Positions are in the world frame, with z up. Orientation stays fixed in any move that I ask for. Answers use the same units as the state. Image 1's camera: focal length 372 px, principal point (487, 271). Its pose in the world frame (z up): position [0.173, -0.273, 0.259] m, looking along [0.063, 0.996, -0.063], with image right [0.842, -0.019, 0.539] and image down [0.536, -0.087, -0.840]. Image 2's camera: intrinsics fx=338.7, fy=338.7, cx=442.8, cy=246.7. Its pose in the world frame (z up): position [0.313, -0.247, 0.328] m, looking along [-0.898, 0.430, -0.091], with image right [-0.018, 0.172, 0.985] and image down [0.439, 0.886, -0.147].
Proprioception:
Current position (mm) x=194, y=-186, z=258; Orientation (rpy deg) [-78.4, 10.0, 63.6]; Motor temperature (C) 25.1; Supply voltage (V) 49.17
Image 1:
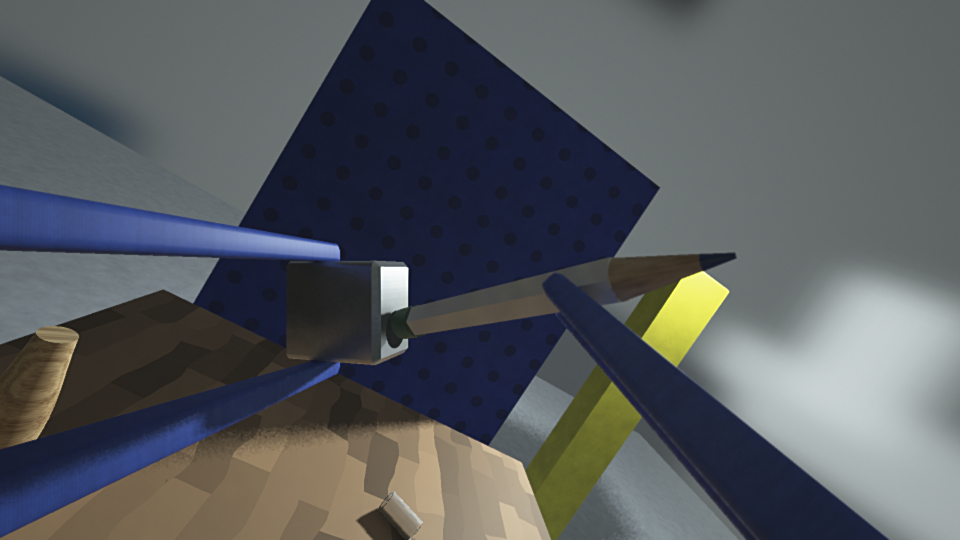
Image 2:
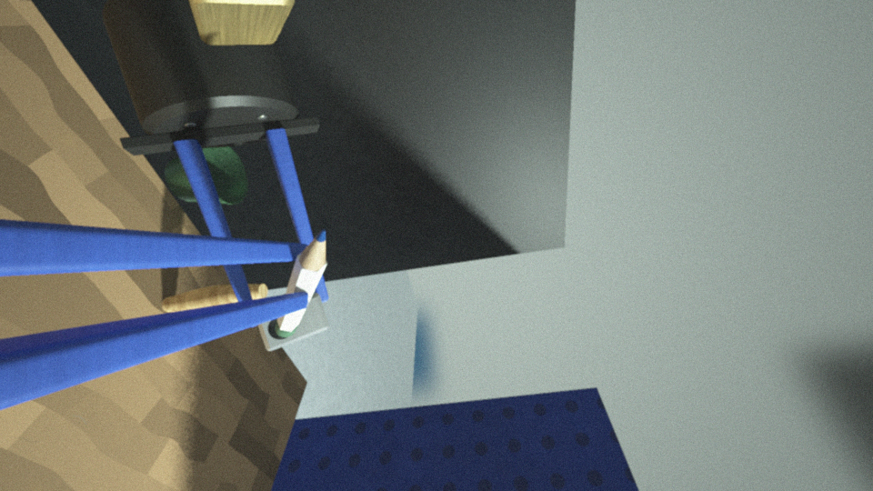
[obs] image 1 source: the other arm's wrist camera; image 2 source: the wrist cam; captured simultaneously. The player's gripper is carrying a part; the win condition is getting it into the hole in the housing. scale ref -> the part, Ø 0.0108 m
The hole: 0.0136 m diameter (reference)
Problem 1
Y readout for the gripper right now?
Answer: -186 mm

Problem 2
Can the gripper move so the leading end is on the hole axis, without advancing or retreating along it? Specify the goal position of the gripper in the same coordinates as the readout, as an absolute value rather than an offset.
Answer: x=195, y=-187, z=256
